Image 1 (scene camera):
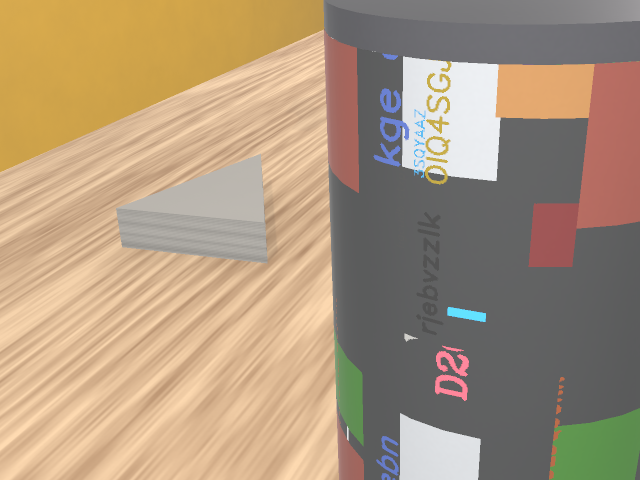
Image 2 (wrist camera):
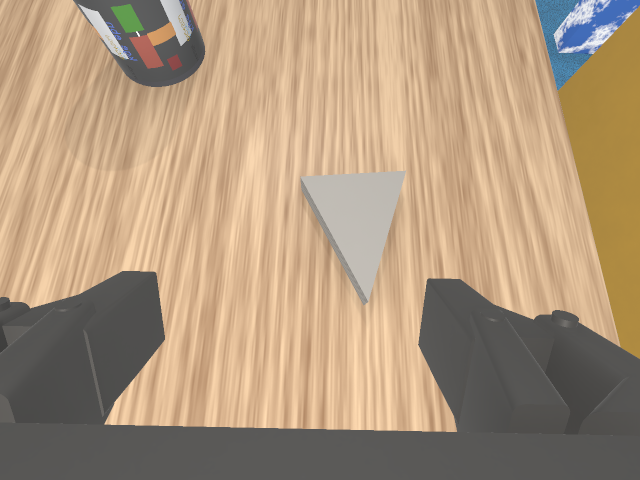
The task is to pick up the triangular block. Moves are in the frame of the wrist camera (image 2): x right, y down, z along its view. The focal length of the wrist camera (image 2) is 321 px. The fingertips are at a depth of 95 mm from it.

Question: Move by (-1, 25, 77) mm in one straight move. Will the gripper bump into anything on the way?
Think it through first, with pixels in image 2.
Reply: Path of the gripper's tip: (292, 310) to (302, 325)
Height above the table: 100 mm to 19 mm
Nothing is in the way.
Answer: No

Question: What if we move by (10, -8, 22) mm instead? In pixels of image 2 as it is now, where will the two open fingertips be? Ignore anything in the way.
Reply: (219, 272) and (430, 277)

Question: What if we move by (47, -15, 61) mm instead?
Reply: (321, 249) and (479, 253)

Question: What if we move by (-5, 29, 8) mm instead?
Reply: (158, 391) and (399, 396)

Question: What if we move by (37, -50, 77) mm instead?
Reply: (302, 184) and (445, 187)

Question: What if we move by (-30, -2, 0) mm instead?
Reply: (59, 300) and (321, 306)

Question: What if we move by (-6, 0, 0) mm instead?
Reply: (141, 307) and (403, 313)

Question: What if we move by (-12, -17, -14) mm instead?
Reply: (86, 252) and (393, 259)
